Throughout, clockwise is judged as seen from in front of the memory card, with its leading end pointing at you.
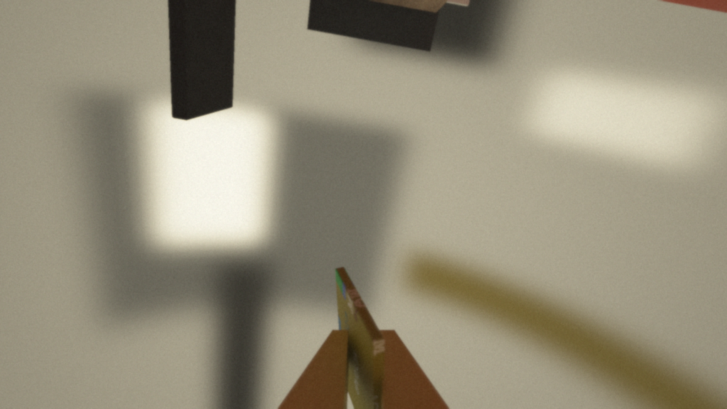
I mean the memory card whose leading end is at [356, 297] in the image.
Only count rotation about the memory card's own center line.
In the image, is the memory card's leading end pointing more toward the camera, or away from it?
Toward
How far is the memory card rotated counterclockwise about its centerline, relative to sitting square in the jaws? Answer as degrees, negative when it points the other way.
19
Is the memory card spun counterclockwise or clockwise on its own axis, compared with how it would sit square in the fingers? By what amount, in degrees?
Counterclockwise, 19°
